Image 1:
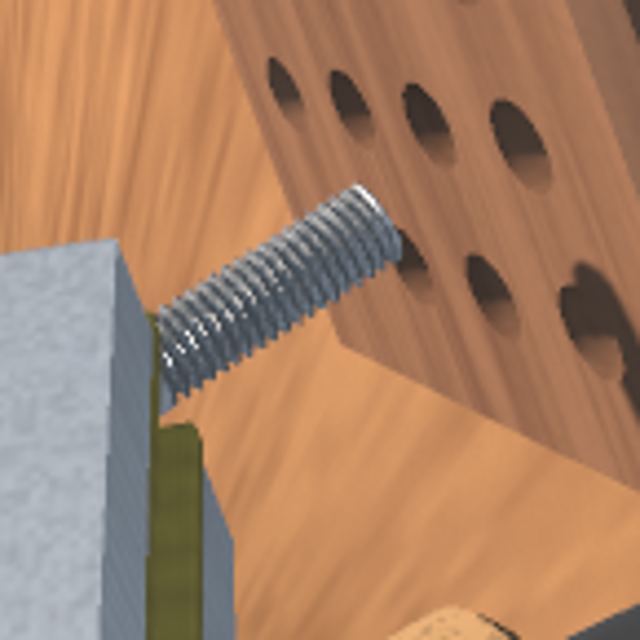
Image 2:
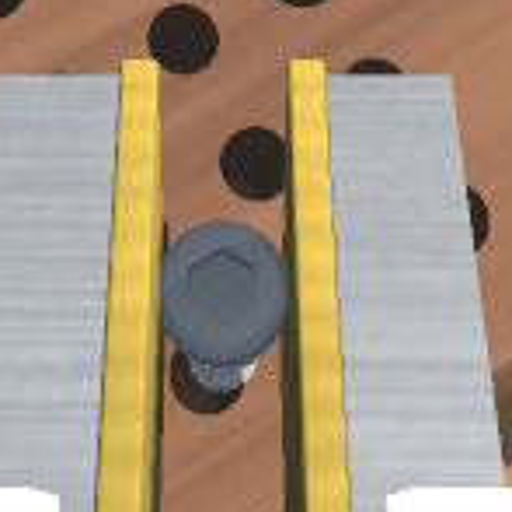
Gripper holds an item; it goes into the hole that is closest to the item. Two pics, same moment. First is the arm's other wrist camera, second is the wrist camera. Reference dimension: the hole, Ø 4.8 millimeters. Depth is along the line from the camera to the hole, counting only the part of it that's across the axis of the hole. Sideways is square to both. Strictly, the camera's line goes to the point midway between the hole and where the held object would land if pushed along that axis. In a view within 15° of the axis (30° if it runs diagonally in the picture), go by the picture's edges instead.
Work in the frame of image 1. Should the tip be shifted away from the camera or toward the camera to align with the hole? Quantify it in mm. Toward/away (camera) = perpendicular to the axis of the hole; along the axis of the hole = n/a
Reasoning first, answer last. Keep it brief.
Tip at (378, 220), hole at (521, 146)
Gap along the axis ≈ 7.8 mm
Pushed straight in, it lands at (521, 147)
Its miss has a component of 0.3 px away from the camera
Scale that way ≈ 8.96 px/mm
Offset = 0.3 / 8.96 = 0.0 mm
Answer: 0.0 mm

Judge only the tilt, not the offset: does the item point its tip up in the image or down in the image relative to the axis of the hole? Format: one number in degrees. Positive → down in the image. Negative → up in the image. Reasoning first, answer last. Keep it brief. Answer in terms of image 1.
Tip at (378, 220)
10 mm back along its center line: (190, 341)
If it were straight, that would be at (183, 319)
The difference has a component of 23.1 px down in the image
At about 24.16 px/mm, that's 23.1 / 24.16 = 1.0 mm
Its back end leans asin(1.0 / 10) = 6° that way, so its tip points up in the image
Answer: -6

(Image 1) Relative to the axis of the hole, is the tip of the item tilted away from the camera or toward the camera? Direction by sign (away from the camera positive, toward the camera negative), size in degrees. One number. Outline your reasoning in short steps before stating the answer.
If it were straight, the item would be seen about 70° from end-on
It's seen about 75° from end-on
Its back end leans 75 - 70 = 5° away from the camera, so its tip points toward the camera
Answer: -5
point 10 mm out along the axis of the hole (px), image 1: (336, 239)
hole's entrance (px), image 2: (207, 373)
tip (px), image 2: (222, 355)
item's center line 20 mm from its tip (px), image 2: (222, 301)
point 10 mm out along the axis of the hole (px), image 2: (228, 349)
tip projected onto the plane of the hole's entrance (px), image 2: (206, 373)
